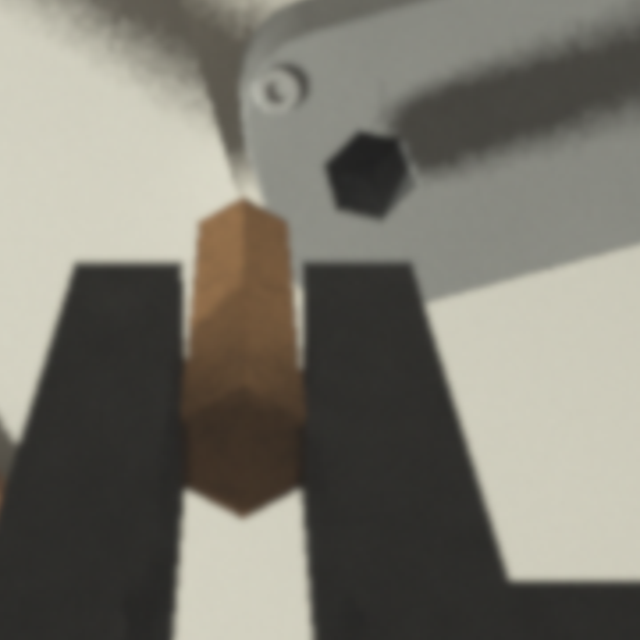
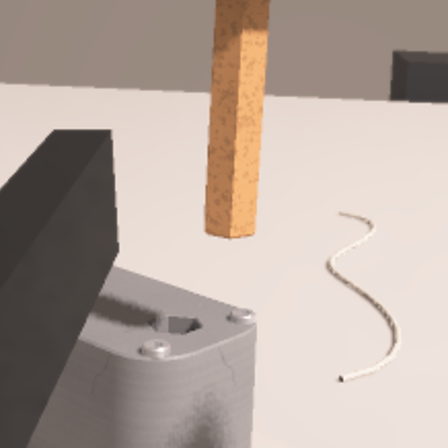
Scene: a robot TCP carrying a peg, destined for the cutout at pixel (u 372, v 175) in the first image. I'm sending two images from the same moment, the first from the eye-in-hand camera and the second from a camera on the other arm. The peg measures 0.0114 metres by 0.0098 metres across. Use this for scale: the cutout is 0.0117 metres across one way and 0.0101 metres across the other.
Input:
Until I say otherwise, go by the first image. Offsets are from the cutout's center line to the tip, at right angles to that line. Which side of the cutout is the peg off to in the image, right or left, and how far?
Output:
Left, 16 mm

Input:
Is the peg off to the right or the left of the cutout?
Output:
It's off to the left.

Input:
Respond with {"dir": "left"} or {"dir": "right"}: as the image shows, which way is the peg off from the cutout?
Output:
{"dir": "left"}

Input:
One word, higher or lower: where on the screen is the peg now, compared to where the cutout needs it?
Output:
lower

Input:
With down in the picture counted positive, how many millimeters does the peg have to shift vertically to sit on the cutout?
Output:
-2 mm

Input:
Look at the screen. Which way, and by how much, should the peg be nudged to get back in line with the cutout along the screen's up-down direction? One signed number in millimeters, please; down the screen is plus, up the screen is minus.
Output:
-2 mm

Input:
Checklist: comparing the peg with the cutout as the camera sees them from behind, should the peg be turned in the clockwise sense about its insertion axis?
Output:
No
